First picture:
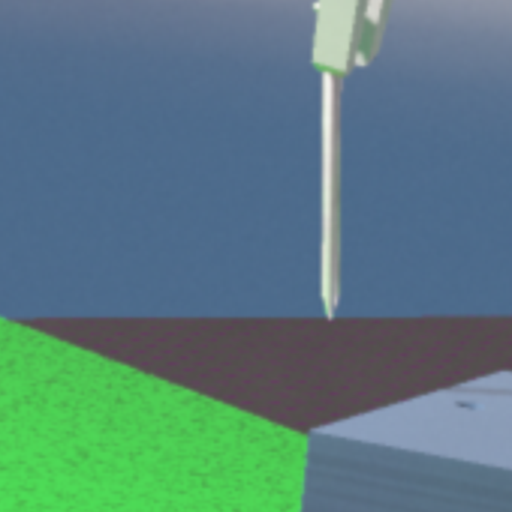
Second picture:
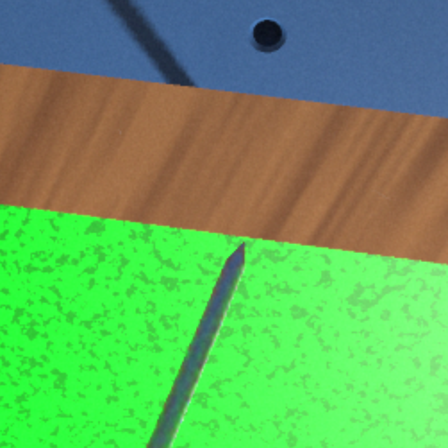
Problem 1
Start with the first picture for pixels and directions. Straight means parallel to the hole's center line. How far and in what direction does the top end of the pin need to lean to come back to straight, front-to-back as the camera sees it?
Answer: 14.3° toward the camera

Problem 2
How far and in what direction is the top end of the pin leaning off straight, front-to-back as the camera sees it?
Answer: 14.3° away from the camera

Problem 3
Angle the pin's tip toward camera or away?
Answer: away

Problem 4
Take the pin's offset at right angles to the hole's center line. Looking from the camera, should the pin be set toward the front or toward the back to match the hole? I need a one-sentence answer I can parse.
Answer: It should be set toward the front.

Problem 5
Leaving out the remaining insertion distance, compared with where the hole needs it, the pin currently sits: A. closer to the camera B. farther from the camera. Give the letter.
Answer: B

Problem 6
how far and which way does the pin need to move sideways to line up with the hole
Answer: 25.8 mm right

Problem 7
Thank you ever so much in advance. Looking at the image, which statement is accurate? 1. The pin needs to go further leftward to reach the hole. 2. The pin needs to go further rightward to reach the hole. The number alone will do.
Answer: 2

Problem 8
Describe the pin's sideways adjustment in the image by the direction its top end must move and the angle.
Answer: Right, 6.1°

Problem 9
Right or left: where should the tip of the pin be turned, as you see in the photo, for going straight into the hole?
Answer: left

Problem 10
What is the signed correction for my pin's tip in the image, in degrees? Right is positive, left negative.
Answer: -6.1°
